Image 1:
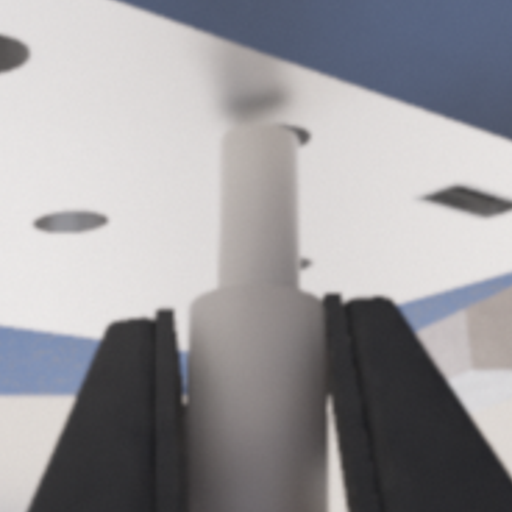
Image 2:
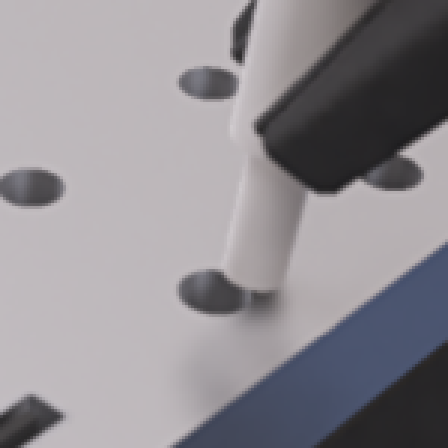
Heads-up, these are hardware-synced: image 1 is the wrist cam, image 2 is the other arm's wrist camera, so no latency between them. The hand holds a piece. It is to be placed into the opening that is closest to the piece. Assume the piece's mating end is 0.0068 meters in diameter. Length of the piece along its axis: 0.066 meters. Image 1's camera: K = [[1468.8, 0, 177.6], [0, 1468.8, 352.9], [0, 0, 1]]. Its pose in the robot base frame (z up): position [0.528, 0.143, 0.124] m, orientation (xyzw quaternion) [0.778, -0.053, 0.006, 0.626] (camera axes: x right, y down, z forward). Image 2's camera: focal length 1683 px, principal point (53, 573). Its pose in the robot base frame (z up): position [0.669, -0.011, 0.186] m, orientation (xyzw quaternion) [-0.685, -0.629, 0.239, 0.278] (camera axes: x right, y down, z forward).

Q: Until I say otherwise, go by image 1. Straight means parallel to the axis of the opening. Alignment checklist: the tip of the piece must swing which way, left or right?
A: left

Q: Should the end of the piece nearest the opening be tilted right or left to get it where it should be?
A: left

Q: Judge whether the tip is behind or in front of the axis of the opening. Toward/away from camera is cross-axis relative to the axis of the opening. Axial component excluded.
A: In front

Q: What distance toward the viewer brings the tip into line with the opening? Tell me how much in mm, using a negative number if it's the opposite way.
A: -4.2

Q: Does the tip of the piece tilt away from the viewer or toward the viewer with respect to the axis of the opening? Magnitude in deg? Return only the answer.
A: Away, 7 deg

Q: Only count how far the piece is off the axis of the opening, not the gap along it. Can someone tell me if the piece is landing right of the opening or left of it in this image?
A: It's landing left of it.

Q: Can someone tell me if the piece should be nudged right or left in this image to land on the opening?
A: It should be nudged right.
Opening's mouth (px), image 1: (267, 140)
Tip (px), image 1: (259, 141)
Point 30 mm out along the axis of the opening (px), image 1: (300, 482)
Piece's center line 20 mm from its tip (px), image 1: (257, 366)
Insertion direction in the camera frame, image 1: [-0.08, -0.97, 0.22]
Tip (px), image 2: (253, 274)
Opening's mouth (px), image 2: (214, 291)
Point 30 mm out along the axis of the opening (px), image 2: (244, 27)
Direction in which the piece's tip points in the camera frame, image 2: [-0.13, 0.75, 0.65]
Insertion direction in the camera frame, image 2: [-0.02, 0.68, 0.73]
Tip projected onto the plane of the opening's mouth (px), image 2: (252, 285)
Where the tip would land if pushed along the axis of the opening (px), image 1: (257, 124)

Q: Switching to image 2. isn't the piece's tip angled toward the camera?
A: yes

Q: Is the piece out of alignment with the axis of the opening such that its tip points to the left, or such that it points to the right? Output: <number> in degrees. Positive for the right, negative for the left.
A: -5

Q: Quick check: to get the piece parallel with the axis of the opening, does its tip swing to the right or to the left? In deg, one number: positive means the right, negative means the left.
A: 5
